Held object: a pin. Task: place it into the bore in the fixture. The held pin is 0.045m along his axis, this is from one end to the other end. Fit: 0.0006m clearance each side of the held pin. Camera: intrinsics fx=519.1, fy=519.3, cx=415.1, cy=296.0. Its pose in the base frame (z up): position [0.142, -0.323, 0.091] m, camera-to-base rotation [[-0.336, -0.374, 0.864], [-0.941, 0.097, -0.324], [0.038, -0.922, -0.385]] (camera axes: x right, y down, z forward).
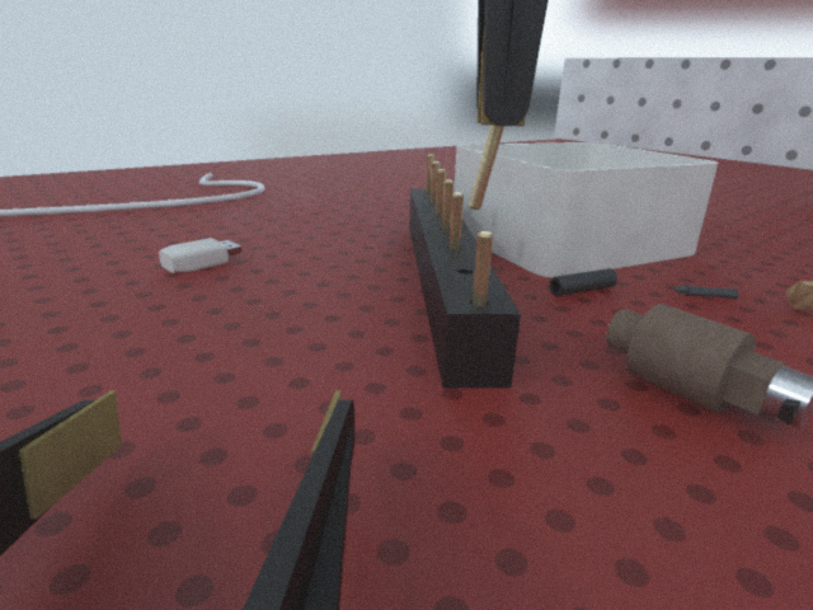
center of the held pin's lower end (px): x=474, y=208
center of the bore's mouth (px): x=465, y=271
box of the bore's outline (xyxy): [457, 268, 472, 273]
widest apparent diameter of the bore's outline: 16 px
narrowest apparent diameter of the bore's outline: 5 px
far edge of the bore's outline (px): x=465, y=268
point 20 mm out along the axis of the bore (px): x=469, y=218
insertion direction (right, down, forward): [-0.04, 0.92, 0.38]
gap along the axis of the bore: 24 mm
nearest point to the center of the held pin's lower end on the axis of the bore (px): x=470, y=208
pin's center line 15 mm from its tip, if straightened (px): x=477, y=165
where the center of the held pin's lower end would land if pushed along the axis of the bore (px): x=469, y=271
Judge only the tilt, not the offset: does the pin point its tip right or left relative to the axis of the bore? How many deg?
11 deg left
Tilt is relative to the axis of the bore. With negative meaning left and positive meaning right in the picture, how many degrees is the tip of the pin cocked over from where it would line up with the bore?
-11°
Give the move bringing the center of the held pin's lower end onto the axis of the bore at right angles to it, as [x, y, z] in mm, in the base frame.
[0.3, 1.4, 0.0]
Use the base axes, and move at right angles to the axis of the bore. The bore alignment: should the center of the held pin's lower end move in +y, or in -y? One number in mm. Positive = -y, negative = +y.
-1
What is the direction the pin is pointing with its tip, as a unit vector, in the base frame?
[0.08, 0.17, -0.98]
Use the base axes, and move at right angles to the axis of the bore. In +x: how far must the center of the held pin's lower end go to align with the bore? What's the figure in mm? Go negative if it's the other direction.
0
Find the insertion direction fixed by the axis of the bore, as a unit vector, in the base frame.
[0.00, 0.00, -1.00]
